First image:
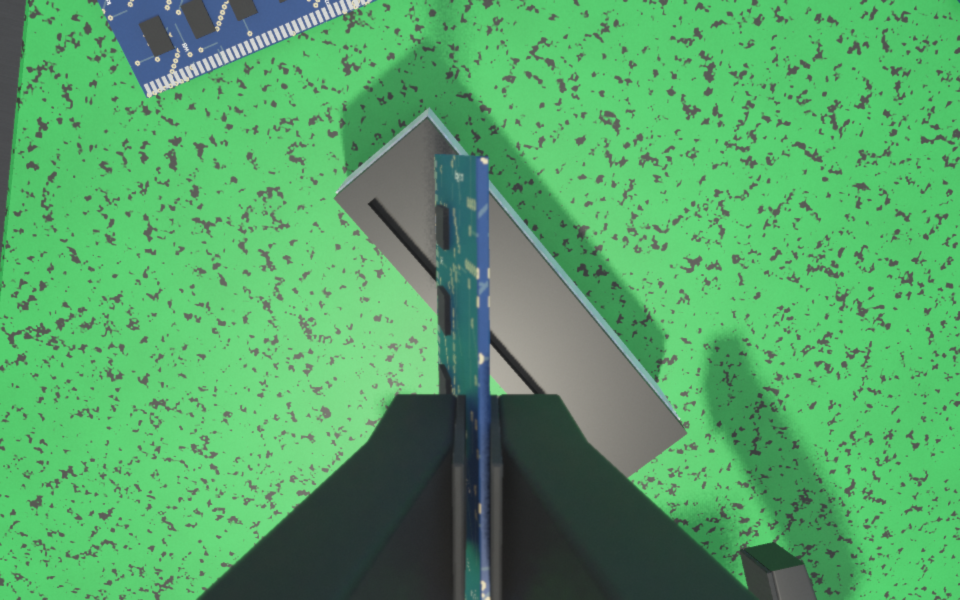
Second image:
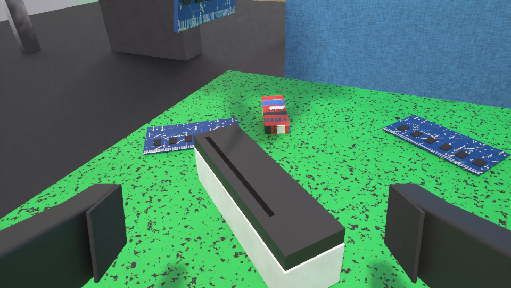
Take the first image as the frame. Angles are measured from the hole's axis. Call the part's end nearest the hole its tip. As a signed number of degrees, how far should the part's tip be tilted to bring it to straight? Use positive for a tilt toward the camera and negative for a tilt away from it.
+6°
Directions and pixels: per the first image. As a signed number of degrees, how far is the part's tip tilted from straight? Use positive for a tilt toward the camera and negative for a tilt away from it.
-6°
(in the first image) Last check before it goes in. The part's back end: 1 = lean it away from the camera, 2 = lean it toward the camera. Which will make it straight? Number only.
1
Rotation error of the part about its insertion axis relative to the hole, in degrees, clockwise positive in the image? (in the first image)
+40
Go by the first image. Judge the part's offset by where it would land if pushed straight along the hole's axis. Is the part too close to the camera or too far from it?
Too close
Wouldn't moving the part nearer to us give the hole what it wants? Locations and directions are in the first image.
No
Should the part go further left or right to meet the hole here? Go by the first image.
right
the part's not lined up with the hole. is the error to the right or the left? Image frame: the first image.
to the left
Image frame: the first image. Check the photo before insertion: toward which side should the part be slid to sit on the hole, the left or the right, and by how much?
The right, 9.0 mm
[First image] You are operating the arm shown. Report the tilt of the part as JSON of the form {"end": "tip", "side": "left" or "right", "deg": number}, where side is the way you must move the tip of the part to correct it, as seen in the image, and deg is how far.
{"end": "tip", "side": "right", "deg": 7}
